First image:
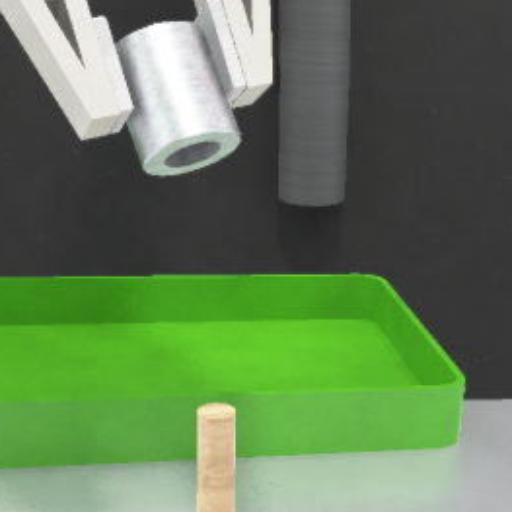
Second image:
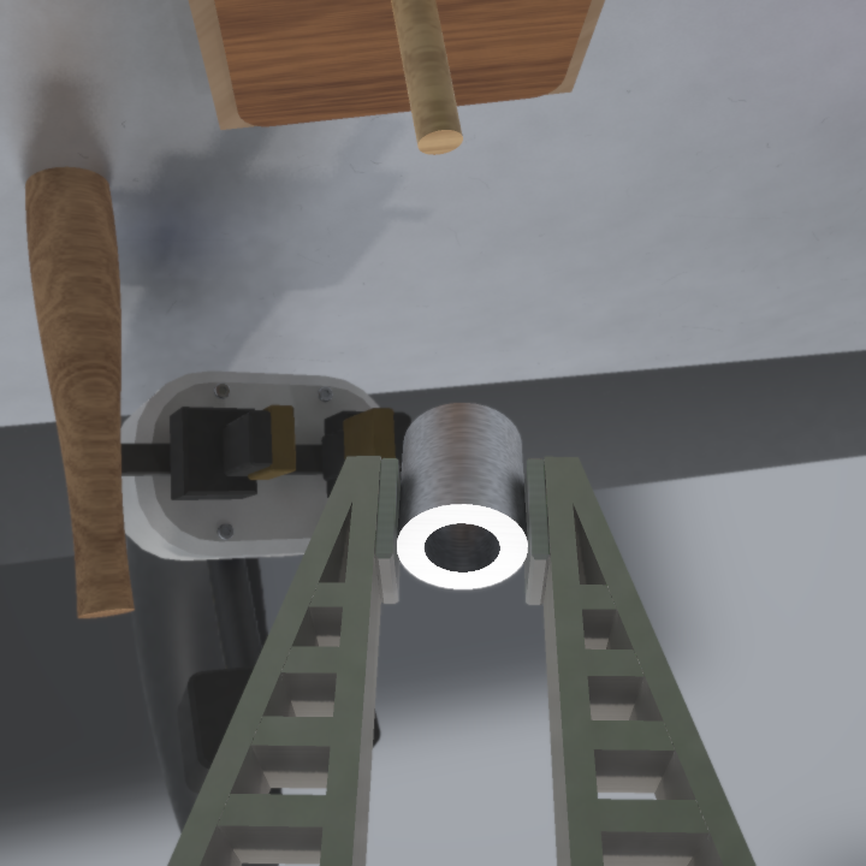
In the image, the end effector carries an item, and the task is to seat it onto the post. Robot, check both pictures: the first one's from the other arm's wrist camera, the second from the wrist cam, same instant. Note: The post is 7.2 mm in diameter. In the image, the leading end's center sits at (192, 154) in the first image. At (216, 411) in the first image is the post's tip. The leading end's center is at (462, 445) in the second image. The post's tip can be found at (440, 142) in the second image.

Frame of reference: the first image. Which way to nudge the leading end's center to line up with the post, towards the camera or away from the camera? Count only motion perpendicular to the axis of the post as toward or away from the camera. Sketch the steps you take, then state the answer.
The first image: leading end at (192, 154), post at (216, 411)
The second image: leading end at (462, 445), post at (440, 142)
Let g be the gap along the axis, d the offset away from the first image's camera, and s the offset to the right in the first image
s ≈ -4.4 mm
In the first image it looks 42.8 mm out along the axis: 0.91 g + 0.41 d = 42.8
In the second image it looks 42.2 mm out along the axis: 0.87 g - 0.45 d + 0.2 s = 42.2
Solving: g = 48.2 mm, d = -2.6 mm
So: Away
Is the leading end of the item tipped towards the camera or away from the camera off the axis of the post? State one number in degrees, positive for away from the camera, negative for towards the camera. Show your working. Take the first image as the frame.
If it were straight, the item would be seen about 79° from end-on
It's seen about 108° from end-on
Its back end leans 108 - 79 = 29° away from the camera, so its leading end points towards the camera
So: -29
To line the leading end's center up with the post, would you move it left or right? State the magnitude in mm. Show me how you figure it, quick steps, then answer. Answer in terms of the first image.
Leading end at (192, 154), post at (216, 411)
Gap along the axis ≈ 48.2 mm
Pushed straight on, it lands at (192, 417)
Its miss has a component of 23.7 px left
Scale that way ≈ 5.45 px/mm
Offset = 23.7 / 5.45 = 4.3 mm
So: 4.3 mm right
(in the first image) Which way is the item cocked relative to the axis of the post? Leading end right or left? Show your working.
Leading end at (192, 154)
10 mm back along its center line: (173, 99)
If it were straight, that would be at (192, 93)
The difference has a component of 20.0 px left
At about 6.11 px/mm, that's 20.0 / 6.11 = 3.3 mm
Its back end leans asin(3.3 / 10) = 19° that way, so its leading end points right
So: Right
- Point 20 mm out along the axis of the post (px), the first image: (217, 309)
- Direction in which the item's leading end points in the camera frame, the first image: [0.34, 0.94, -0.08]
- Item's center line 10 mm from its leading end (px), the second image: (462, 495)
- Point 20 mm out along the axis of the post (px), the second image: (462, 259)
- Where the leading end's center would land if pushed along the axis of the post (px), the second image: (409, 151)
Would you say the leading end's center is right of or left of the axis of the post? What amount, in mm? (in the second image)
5.1 mm left
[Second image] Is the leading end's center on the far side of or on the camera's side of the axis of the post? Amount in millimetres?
0.8 mm to the far side
